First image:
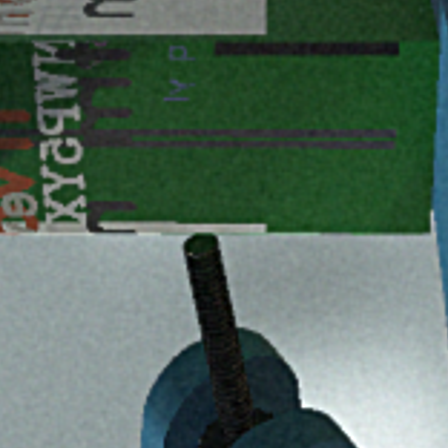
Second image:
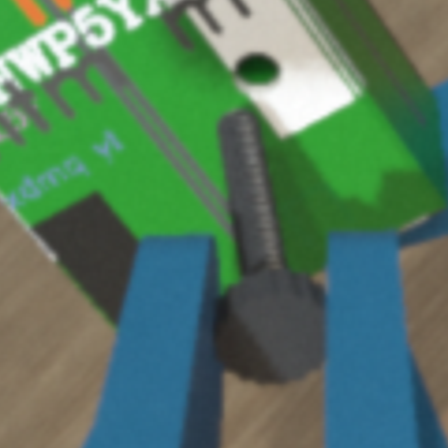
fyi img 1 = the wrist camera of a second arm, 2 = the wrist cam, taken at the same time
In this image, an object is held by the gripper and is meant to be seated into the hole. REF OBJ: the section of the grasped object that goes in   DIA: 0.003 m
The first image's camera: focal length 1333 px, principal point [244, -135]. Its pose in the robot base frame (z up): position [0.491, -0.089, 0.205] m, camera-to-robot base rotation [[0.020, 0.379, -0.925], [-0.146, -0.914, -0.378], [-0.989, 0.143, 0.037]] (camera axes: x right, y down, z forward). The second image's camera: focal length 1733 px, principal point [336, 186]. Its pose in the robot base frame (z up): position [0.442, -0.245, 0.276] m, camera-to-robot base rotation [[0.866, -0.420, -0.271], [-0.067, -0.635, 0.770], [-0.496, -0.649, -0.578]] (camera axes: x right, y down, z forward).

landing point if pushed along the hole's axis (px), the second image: [242, 83]
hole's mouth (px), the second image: [257, 74]
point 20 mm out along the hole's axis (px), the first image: [202, 398]
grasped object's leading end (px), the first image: [200, 242]
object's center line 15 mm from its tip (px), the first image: [233, 401]
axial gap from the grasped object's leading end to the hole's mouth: 6 mm
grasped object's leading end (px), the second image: [238, 125]
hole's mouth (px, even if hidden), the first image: [196, 191]
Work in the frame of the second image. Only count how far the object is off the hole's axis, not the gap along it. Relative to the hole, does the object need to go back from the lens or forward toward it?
Forward toward the lens, 1 mm.
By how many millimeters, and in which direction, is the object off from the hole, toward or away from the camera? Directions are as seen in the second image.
1 mm away from the camera
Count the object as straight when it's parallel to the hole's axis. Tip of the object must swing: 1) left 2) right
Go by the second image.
2
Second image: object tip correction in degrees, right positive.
9
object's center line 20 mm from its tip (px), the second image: [274, 330]
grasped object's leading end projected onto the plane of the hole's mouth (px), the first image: [198, 181]
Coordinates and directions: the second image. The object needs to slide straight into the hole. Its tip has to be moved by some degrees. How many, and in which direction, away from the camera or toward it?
5 degrees, away from the camera.
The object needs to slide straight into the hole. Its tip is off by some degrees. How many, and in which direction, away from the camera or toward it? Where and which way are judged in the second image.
5 degrees, toward the camera.
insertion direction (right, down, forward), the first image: [-0.01, -0.93, -0.38]
